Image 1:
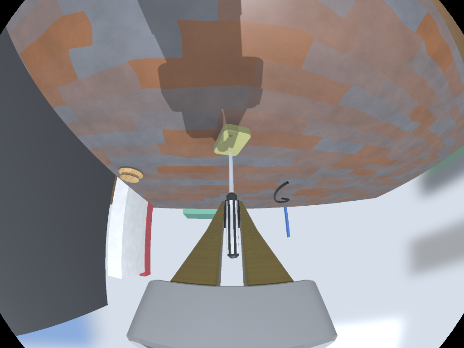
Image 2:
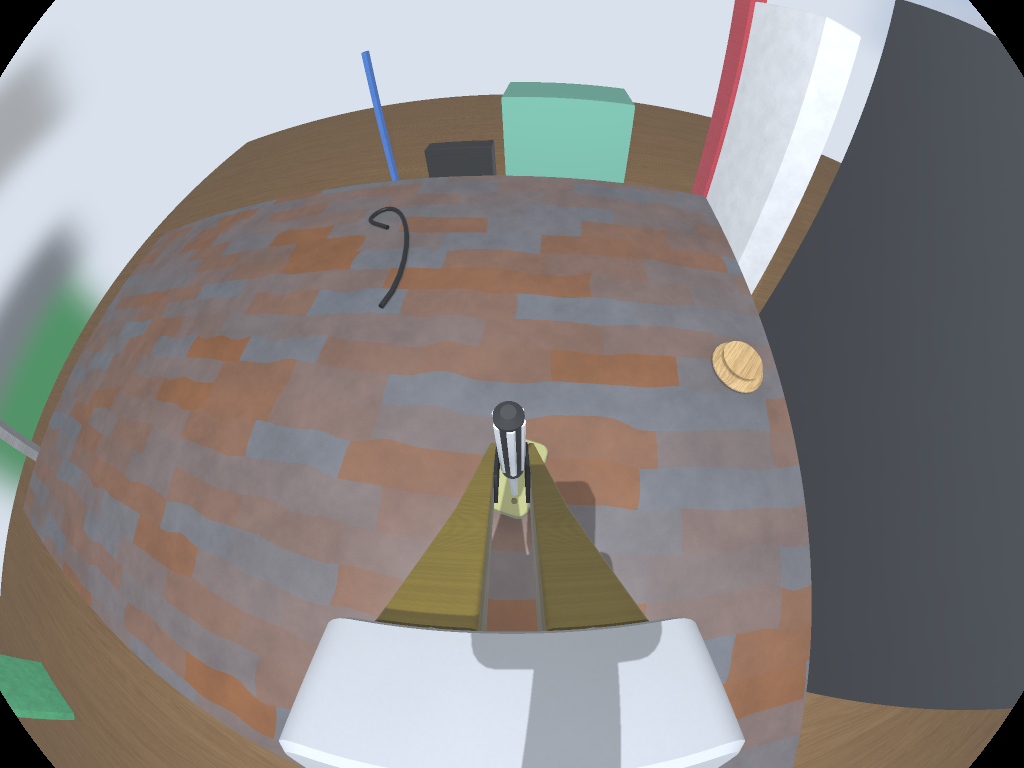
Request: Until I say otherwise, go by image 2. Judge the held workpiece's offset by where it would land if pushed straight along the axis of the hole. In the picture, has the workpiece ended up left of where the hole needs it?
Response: No

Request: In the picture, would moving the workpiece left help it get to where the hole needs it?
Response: Yes

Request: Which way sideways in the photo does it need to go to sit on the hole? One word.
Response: left
